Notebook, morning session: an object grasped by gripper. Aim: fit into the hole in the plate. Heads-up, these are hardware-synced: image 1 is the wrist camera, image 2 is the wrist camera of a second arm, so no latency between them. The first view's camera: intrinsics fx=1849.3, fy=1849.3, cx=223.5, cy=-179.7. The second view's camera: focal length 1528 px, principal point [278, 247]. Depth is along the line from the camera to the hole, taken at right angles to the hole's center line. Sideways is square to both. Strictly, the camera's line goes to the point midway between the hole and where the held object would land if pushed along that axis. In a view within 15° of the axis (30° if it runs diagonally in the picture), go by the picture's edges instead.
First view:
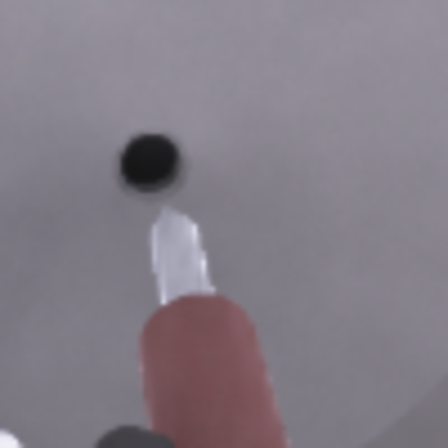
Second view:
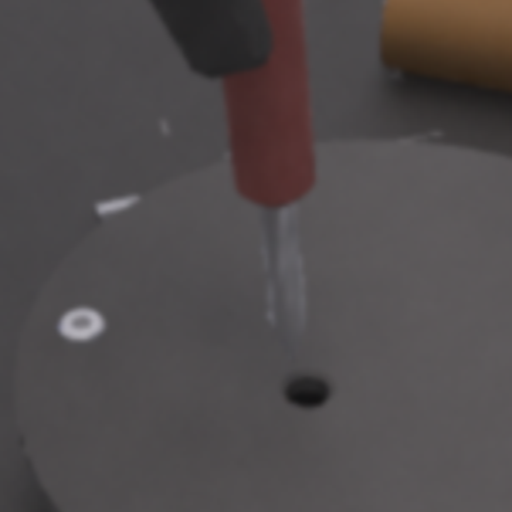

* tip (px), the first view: [167, 208]
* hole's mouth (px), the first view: [151, 165]
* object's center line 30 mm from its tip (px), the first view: [203, 375]
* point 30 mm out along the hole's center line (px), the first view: [200, 288]
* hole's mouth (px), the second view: [308, 388]
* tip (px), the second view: [292, 360]
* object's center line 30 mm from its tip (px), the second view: [272, 149]
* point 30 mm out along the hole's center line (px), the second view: [312, 190]
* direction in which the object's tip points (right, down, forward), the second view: [0.08, 0.80, 0.60]
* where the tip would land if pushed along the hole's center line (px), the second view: [291, 394]
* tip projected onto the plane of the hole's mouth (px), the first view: [159, 188]
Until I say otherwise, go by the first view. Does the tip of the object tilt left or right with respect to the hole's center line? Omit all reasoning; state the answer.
right
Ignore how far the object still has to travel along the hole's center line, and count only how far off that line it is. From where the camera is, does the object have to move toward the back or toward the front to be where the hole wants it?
front
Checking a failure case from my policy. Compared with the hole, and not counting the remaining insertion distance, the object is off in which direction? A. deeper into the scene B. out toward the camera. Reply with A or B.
A
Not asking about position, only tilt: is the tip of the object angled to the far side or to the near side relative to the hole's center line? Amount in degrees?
near side, 3°
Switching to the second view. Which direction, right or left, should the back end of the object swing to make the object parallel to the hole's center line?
right
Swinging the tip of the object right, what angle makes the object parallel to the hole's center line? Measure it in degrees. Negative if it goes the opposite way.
-5
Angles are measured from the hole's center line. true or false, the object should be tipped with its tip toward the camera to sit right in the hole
false
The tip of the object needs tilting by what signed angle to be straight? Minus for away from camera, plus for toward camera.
-2°
